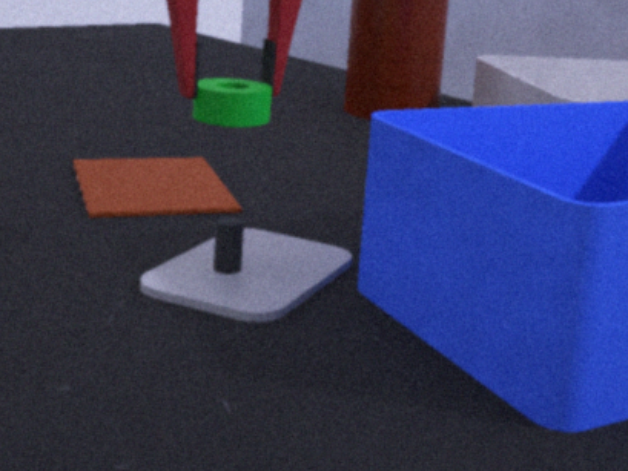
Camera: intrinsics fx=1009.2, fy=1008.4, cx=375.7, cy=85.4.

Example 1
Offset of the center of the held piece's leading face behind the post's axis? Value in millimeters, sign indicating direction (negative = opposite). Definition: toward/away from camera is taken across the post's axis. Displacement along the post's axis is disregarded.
-1.8

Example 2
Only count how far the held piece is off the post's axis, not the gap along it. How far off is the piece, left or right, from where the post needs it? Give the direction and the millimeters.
1.7 mm left

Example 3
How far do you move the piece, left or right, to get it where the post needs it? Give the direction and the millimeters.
1.7 mm right

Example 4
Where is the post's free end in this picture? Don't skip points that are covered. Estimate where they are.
[230, 220]

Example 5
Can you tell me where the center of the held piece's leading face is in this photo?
[231, 118]

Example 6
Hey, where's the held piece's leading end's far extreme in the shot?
[231, 110]

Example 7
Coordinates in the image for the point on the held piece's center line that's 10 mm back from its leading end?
[232, 92]

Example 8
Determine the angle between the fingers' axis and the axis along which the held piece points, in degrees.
0.3°

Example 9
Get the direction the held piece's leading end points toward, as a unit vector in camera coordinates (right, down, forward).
[-0.08, 0.98, 0.18]

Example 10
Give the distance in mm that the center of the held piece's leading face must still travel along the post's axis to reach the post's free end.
41.0 mm

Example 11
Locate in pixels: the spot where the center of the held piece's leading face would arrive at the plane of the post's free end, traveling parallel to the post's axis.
[225, 222]
